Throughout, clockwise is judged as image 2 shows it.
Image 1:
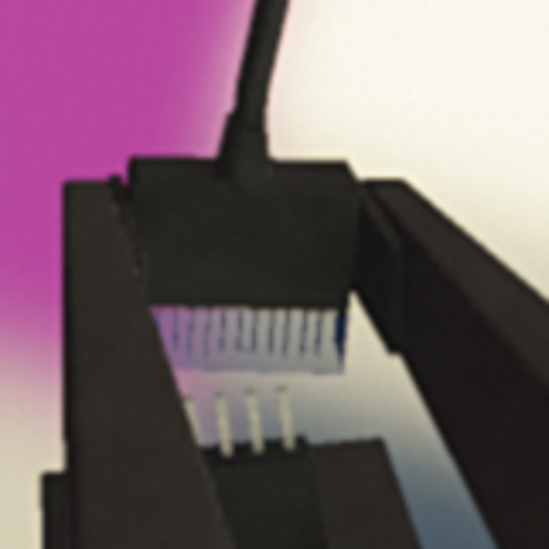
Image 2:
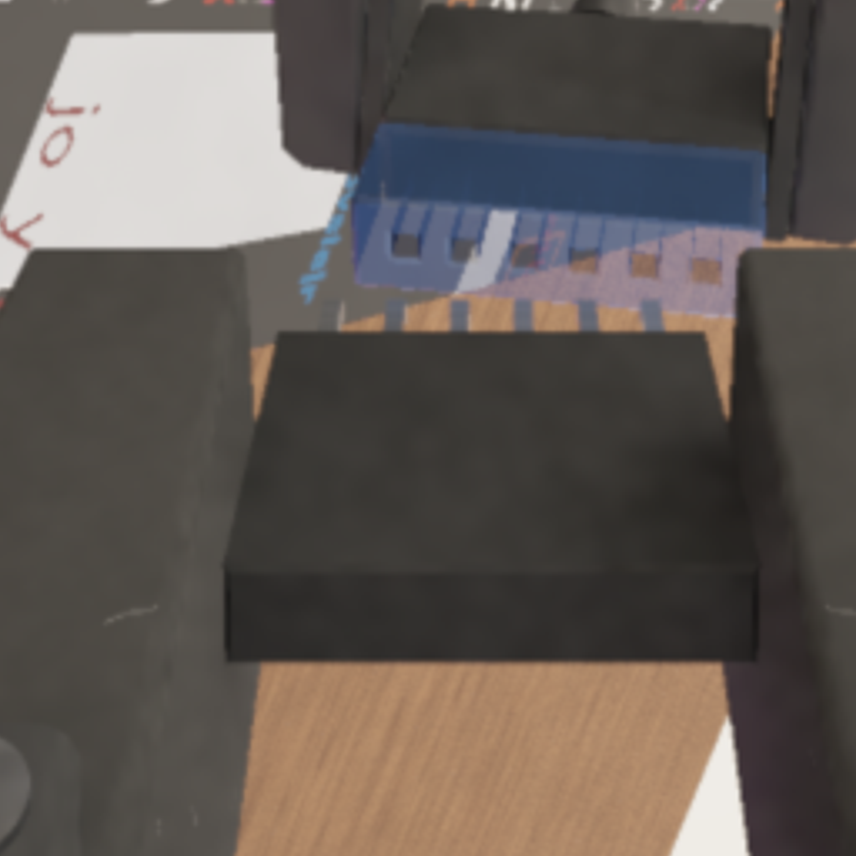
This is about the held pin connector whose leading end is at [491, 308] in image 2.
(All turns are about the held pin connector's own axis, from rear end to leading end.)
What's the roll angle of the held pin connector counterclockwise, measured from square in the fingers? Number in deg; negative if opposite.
0
